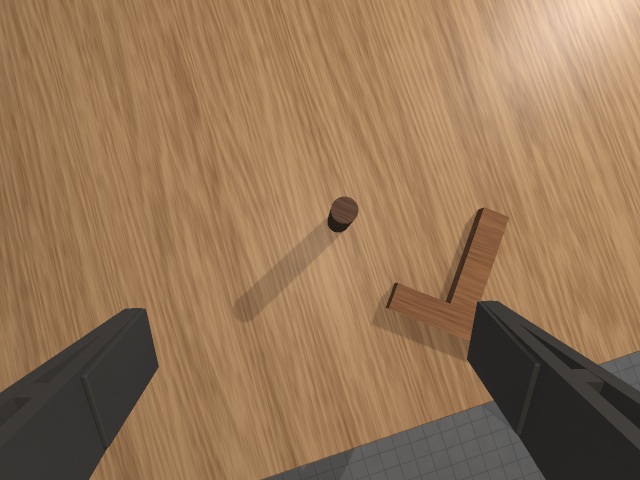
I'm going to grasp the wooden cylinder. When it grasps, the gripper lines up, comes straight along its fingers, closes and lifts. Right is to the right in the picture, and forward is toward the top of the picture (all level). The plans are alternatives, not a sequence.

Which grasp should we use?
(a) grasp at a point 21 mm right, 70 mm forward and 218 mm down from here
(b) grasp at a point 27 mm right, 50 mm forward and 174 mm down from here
(a)

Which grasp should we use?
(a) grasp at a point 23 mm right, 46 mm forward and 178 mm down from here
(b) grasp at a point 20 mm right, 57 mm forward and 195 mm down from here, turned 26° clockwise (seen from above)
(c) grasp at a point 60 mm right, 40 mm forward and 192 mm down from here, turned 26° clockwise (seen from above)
(b)

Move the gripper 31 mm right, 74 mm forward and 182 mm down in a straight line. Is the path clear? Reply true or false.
true

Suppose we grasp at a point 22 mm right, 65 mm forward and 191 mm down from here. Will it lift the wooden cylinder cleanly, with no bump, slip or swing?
Yes

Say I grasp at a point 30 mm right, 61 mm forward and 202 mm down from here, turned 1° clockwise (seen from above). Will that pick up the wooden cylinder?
Yes

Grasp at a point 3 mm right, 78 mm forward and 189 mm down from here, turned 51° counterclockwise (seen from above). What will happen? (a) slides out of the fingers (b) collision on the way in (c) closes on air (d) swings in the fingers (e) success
a
